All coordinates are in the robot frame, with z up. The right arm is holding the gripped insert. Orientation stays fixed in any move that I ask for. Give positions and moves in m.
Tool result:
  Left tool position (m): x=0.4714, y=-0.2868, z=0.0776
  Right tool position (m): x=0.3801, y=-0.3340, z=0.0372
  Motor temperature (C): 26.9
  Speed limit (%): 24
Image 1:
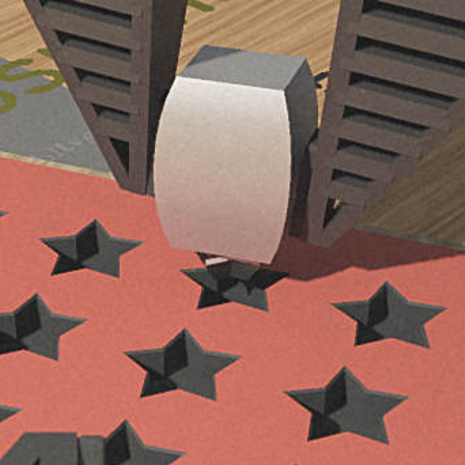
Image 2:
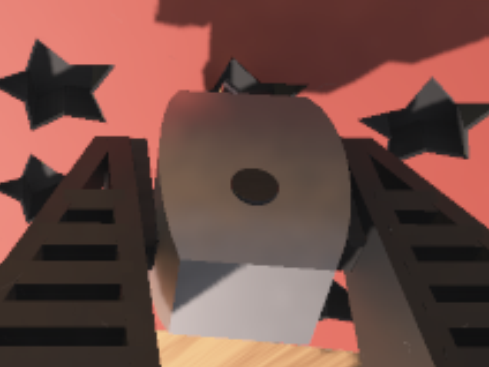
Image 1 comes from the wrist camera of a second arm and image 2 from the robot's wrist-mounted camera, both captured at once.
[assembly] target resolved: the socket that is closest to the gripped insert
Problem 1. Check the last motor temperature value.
26.9 C
